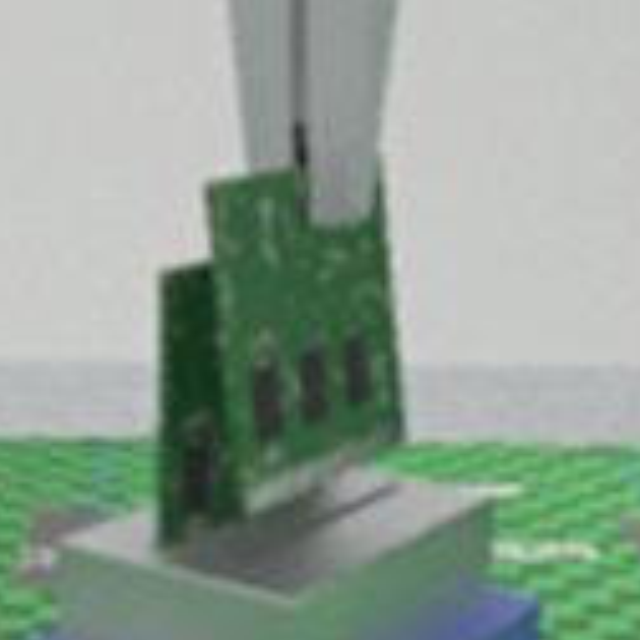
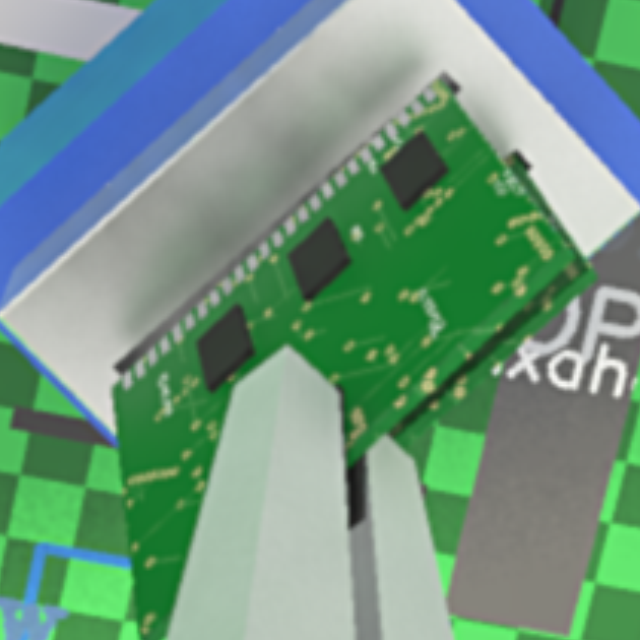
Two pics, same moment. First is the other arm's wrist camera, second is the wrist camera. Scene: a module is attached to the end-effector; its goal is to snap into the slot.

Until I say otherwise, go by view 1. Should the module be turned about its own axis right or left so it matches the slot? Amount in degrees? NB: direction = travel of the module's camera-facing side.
1.6 degrees left

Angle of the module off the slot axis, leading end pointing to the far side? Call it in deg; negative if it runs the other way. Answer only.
-4.1

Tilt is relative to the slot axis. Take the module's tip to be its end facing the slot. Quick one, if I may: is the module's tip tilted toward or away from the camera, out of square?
Toward

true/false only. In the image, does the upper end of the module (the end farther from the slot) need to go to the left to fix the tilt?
false

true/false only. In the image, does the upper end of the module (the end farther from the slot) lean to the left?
true
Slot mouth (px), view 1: (318, 523)
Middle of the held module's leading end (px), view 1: (330, 476)
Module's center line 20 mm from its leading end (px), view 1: (317, 355)
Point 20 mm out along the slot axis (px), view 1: (323, 404)
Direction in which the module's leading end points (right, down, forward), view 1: [0.13, 0.97, 0.19]
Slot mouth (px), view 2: (285, 229)
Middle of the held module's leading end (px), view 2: (277, 237)
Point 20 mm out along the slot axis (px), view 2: (292, 280)
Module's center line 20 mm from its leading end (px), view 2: (304, 310)
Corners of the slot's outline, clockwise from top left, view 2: (111, 367), (444, 69), (462, 89), (129, 385)
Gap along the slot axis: 8.3 mm
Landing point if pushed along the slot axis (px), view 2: (275, 217)
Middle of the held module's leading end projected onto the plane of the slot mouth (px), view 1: (327, 525)
